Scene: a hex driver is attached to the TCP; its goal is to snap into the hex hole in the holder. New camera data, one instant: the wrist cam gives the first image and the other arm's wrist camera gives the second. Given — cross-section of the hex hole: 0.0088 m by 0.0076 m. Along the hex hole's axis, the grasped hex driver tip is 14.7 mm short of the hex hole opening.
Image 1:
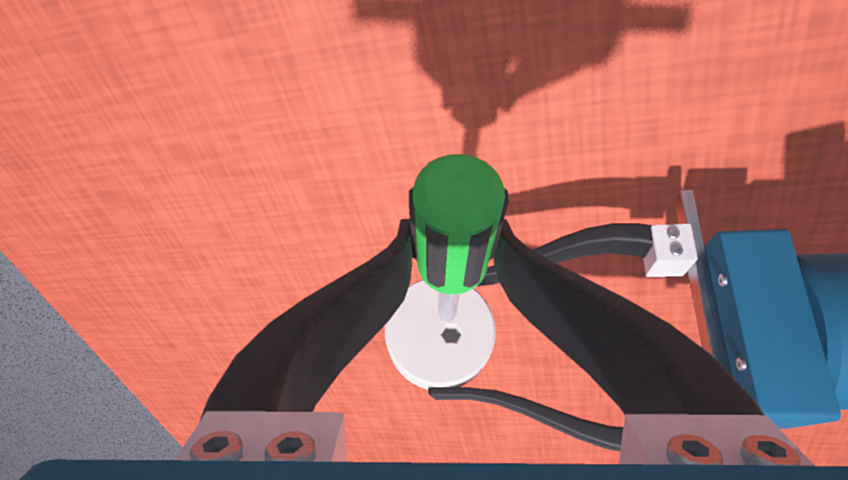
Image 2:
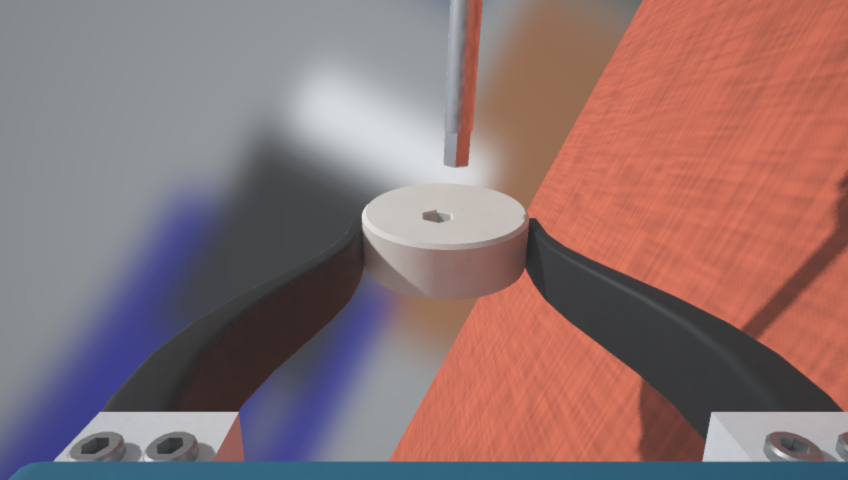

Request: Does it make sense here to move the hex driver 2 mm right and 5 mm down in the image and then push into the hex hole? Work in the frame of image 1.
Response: No. Tilt the hex driver's back end 2 degrees down in the image, pivoting on its leading end. Roll it 7 degrees counterclockwise, as seen from its back end. Then make that move, and push it straight in.
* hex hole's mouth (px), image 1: [451, 333]
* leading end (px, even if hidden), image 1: [447, 313]
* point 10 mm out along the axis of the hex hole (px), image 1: [452, 328]
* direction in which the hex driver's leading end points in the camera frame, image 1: [0.01, 0.44, 0.90]
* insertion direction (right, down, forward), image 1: [0.01, 0.41, 0.91]
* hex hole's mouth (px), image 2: [437, 216]
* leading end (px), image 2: [456, 164]
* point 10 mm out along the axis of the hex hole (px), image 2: [438, 182]
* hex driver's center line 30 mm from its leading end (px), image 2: [463, 51]
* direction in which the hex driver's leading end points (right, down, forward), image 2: [-0.04, 0.91, 0.42]
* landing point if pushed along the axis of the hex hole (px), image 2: [454, 213]
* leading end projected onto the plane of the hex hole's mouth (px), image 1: [446, 322]
